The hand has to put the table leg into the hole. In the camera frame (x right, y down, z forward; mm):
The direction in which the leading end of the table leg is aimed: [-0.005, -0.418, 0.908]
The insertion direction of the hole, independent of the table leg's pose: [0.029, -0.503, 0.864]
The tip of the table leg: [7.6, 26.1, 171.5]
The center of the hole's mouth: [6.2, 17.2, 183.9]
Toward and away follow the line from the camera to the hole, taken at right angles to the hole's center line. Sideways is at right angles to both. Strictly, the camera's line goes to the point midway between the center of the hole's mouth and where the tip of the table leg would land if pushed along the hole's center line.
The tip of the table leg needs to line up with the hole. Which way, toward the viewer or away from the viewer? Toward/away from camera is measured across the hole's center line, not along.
toward
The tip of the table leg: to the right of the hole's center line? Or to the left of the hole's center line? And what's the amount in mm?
right, 1.8 mm
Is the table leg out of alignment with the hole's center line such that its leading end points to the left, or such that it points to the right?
left
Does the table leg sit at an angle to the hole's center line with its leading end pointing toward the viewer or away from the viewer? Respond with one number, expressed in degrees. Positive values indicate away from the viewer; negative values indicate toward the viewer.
5
